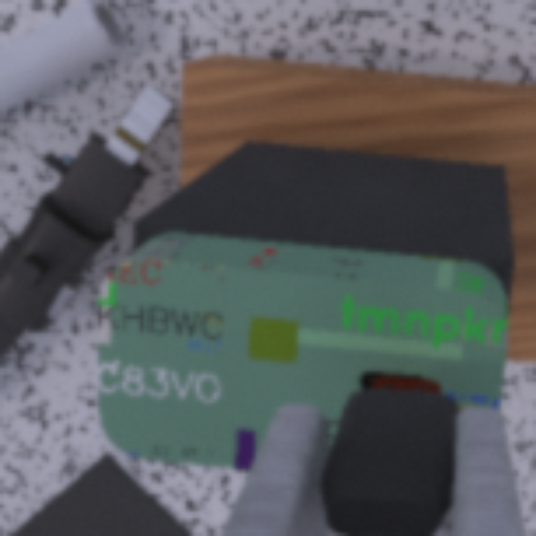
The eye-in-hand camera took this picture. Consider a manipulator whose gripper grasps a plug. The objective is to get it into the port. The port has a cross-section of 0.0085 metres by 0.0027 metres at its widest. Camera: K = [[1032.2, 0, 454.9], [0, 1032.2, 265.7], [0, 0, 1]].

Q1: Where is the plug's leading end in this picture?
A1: (407, 386)
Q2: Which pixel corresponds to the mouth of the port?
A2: (394, 383)
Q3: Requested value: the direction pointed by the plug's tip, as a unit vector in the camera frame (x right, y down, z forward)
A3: [0.03, -0.27, 0.96]
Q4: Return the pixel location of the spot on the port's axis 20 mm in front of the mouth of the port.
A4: (377, 459)
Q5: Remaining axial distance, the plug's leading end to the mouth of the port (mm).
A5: 0.1 mm
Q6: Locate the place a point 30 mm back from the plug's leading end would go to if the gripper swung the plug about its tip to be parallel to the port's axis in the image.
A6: (384, 512)
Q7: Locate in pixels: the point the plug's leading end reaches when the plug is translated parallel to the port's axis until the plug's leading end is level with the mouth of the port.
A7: (407, 386)
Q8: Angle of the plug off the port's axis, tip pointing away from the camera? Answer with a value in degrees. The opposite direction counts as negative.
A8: 0.0
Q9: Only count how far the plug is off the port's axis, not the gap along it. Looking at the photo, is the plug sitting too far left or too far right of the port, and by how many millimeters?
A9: Too far right, 1.7 mm
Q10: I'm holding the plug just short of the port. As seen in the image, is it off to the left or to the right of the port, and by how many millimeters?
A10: To the right, 1.7 mm
